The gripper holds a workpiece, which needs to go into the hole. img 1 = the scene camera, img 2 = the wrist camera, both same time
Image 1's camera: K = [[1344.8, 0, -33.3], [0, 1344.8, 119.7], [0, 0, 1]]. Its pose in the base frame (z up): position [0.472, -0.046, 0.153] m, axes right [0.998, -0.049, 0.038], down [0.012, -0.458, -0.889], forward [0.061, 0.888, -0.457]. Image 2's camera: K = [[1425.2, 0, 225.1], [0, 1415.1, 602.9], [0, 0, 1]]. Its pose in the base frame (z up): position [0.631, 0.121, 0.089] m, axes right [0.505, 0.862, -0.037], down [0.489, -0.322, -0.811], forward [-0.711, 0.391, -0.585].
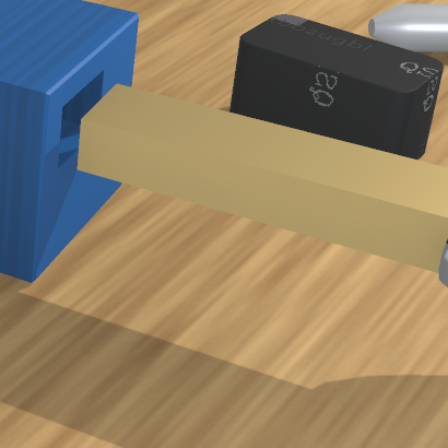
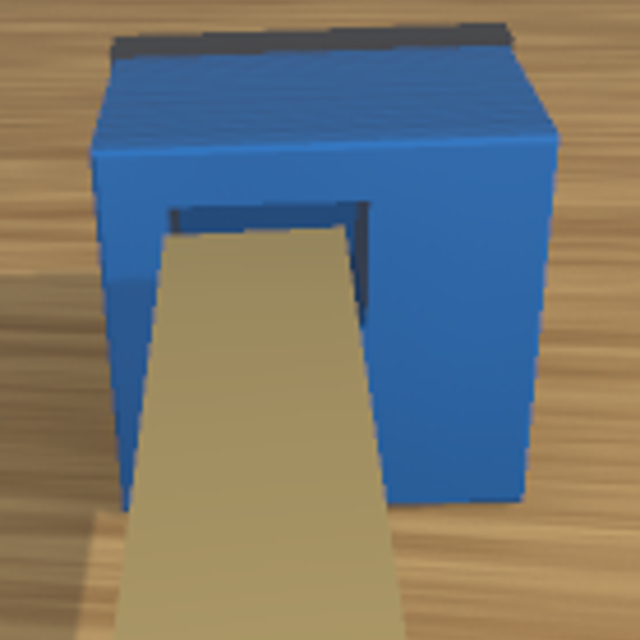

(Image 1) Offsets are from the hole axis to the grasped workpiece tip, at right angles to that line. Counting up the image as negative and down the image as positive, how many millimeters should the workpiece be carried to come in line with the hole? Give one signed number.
-0.6 mm
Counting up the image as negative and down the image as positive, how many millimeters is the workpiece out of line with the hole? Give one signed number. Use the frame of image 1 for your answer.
+0.6 mm
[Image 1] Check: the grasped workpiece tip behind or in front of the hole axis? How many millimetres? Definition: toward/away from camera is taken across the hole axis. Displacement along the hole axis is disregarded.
In front, 1.2 mm
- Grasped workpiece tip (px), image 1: (97, 125)
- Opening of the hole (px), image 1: (81, 118)
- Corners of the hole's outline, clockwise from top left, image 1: (62, 106), (104, 69), (98, 128), (57, 169)
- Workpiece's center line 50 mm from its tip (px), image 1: (346, 193)
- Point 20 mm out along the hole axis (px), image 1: (174, 143)
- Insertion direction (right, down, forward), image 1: [-0.88, -0.25, 0.41]
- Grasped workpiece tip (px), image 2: (256, 284)
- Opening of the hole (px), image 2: (269, 268)
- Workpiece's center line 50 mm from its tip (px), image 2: (260, 558)
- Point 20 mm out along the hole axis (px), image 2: (272, 353)
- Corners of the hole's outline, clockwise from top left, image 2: (167, 207), (369, 201), (366, 326), (175, 332)
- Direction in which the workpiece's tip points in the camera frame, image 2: [0.01, -0.59, 0.81]
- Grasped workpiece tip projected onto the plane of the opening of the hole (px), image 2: (256, 268)
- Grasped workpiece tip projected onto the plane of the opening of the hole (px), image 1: (78, 120)
